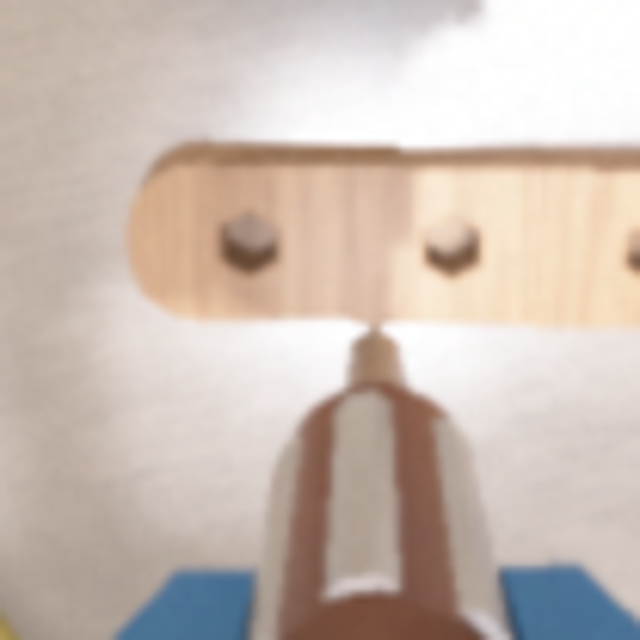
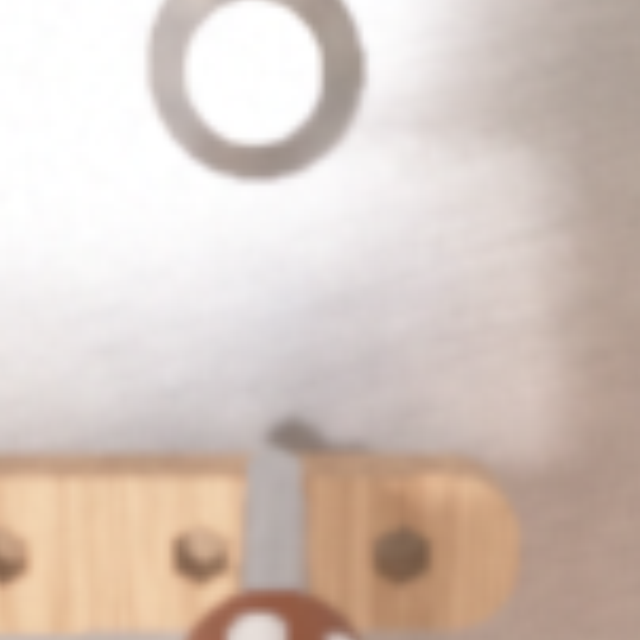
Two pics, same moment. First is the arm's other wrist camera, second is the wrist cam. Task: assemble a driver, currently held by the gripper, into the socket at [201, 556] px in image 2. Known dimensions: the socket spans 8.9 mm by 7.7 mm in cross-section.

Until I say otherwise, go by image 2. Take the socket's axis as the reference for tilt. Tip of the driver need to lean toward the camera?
No

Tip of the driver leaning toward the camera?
Yes

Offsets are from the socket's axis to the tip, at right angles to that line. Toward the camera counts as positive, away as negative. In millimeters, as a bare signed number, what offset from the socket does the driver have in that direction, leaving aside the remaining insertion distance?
14.2

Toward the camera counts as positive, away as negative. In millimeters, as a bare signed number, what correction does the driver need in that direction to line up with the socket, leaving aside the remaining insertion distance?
-14.2

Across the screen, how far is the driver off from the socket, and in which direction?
9.1 mm to the right
